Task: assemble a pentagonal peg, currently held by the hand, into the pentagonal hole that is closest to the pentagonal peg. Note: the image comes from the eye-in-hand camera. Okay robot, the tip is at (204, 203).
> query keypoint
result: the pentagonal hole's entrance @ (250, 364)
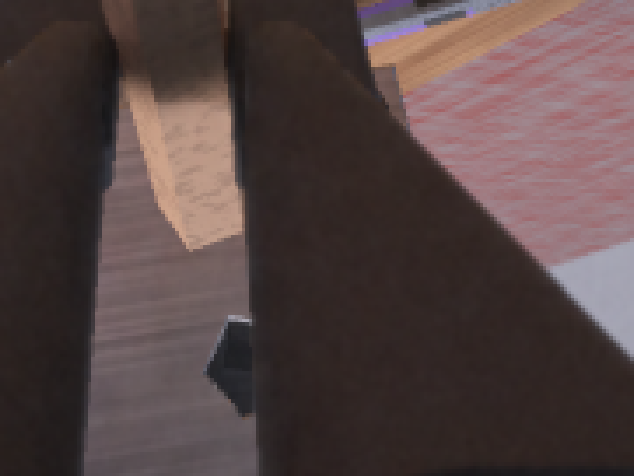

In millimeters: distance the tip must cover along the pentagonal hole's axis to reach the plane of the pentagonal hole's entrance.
Unclear from nearly end-on: roughly 12 to 28 mm. A look from the side would help.

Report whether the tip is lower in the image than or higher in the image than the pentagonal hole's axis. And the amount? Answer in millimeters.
higher, 10.4 mm

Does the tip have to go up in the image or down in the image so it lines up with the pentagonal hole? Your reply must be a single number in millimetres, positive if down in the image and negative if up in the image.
10.4

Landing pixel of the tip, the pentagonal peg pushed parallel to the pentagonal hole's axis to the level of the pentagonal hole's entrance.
(202, 255)

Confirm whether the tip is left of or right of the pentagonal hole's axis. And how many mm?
left, 4.9 mm

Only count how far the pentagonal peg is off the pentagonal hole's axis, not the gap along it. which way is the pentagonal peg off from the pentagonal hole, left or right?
left

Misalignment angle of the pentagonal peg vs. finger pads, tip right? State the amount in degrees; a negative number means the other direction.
4

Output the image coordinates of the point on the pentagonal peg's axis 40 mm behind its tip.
(173, 32)

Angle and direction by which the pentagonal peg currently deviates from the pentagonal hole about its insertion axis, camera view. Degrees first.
8° clockwise

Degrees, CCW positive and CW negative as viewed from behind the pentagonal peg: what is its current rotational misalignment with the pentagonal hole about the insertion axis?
-8°

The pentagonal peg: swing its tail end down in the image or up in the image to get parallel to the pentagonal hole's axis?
down

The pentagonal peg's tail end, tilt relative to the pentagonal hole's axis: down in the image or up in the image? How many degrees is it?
up, 2°
